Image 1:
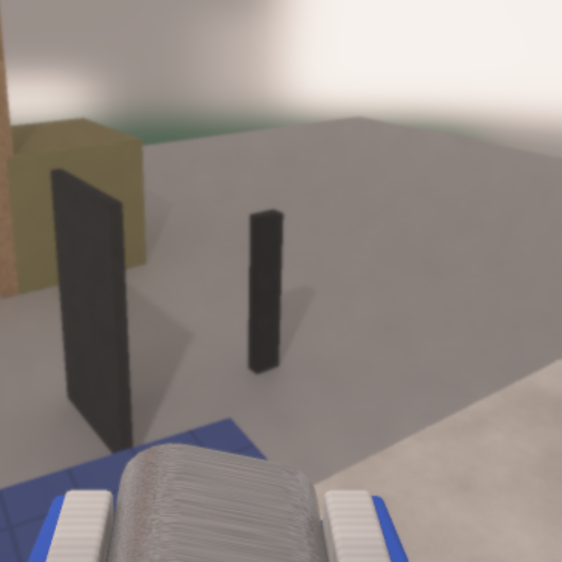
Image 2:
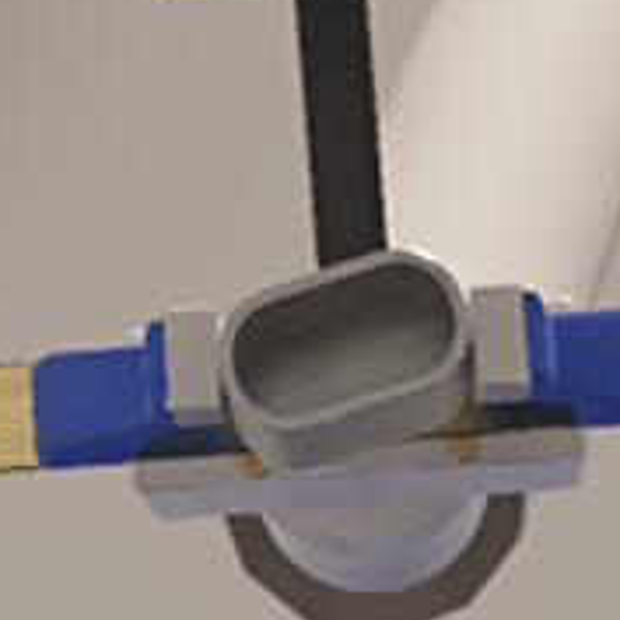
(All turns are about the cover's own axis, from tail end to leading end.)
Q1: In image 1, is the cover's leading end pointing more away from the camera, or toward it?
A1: Away
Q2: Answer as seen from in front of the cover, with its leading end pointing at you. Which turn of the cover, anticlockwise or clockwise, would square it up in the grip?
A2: Clockwise
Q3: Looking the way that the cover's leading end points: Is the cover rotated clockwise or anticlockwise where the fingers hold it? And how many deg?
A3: 14 deg clockwise
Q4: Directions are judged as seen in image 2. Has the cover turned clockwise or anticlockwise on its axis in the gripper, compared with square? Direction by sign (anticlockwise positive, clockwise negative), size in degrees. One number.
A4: 14
